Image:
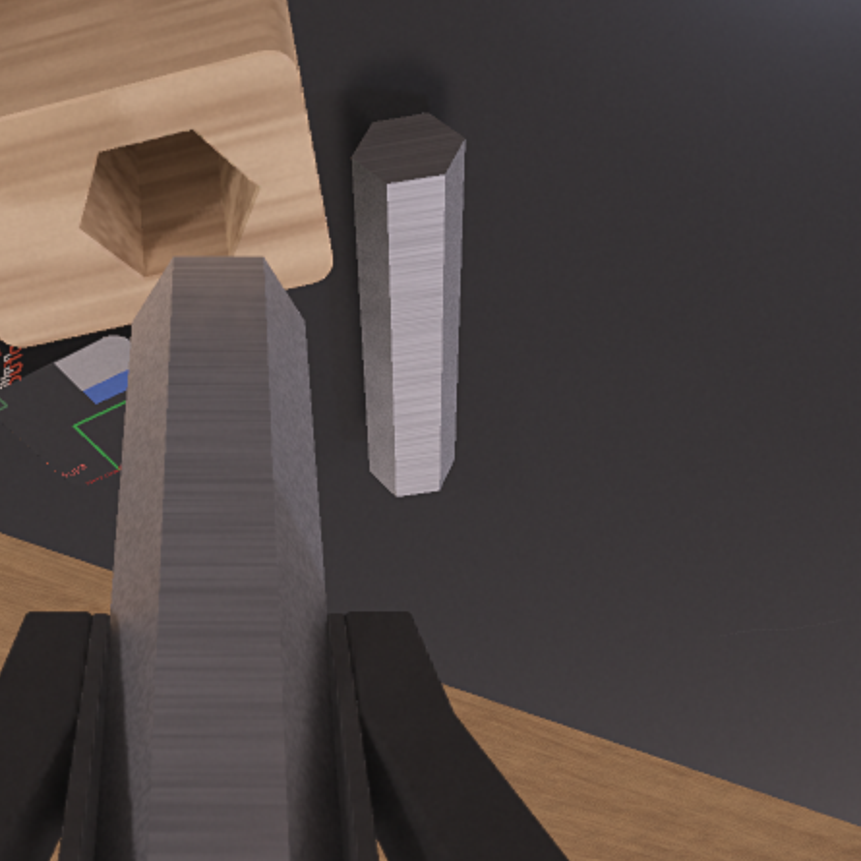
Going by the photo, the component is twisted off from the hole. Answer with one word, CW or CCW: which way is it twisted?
CW

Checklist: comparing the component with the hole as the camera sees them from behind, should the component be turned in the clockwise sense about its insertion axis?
No

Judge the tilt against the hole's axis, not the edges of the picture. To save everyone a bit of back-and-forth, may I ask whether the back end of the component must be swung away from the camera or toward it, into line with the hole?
Away

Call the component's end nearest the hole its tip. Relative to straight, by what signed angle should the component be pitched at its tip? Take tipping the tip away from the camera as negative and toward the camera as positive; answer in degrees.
+8°

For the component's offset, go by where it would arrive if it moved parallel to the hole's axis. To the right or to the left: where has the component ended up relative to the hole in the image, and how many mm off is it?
To the right, 5.7 mm

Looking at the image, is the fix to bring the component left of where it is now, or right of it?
The fix is to bring it left.

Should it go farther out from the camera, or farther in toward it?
Farther out from the camera, 1.0 mm.

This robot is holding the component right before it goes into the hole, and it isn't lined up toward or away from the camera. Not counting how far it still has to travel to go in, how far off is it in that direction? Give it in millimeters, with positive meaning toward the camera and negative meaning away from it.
+1.0 mm

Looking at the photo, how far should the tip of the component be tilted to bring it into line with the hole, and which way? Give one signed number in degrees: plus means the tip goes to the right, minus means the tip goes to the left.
-4°
